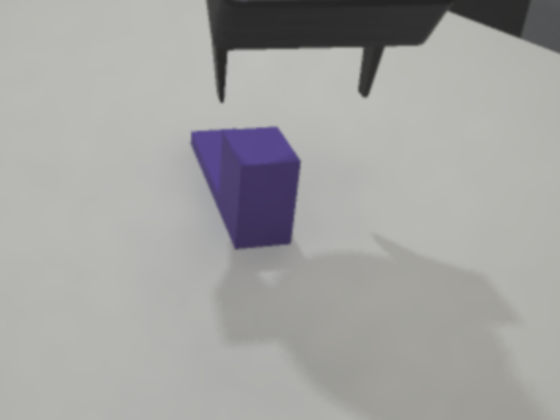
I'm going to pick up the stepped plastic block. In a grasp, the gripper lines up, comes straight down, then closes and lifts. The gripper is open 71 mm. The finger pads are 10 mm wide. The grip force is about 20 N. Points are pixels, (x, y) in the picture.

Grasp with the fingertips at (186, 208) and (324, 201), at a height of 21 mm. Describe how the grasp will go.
It's held firmly, and lifts cleanly.
